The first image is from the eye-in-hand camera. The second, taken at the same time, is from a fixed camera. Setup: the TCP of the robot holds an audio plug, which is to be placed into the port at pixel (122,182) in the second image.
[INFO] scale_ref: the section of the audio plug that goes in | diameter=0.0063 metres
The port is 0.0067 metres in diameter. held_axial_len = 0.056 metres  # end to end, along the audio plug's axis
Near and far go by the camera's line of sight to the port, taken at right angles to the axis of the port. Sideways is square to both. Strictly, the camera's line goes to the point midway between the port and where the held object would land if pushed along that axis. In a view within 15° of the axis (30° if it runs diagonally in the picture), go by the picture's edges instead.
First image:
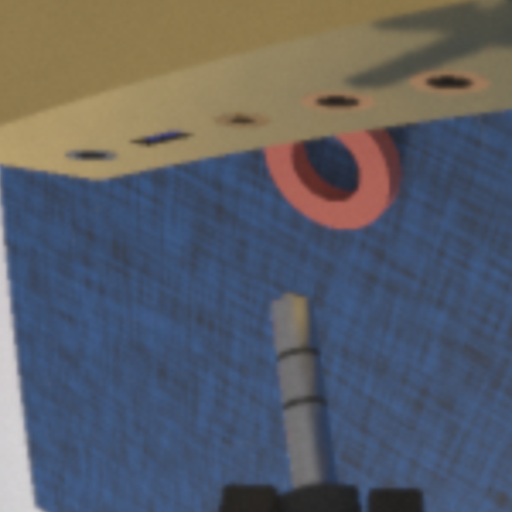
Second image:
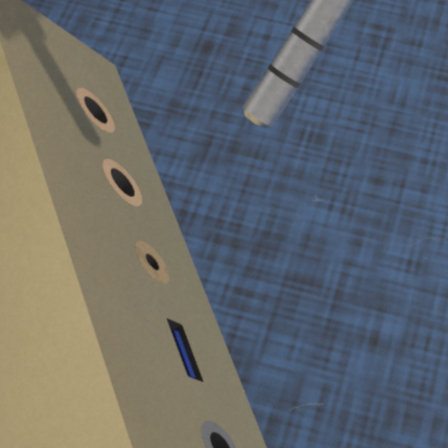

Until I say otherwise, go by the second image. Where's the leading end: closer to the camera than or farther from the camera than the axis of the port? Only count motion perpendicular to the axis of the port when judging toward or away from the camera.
Closer
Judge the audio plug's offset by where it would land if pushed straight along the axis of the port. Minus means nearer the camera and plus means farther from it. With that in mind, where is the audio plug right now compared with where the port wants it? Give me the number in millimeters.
-5.2 mm
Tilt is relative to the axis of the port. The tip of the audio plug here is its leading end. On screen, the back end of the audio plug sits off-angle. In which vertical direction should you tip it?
Down
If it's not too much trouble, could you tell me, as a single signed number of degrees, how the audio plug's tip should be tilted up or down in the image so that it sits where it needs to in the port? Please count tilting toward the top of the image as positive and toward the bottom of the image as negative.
+20°
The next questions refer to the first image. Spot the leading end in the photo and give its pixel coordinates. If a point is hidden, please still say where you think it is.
[291, 299]
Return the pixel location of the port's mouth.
[338, 101]
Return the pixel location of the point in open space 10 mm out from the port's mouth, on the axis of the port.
[336, 167]
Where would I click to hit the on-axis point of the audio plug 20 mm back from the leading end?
[307, 427]
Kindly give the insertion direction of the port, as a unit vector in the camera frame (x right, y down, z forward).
[0.03, -0.99, -0.12]
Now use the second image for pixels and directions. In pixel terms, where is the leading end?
[255, 121]
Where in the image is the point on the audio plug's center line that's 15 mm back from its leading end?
[301, 48]
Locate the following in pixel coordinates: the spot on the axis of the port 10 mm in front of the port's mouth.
[161, 151]
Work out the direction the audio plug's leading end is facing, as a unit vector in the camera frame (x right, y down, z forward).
[-0.54, 0.80, 0.26]
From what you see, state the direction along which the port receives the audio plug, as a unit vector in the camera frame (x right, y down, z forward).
[-0.77, 0.54, 0.33]
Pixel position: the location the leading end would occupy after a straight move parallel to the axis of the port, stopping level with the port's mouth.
[134, 214]
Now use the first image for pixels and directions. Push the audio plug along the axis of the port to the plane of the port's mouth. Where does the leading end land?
[297, 109]
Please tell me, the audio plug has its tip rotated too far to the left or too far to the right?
Too far to the left.
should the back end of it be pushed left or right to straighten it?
left
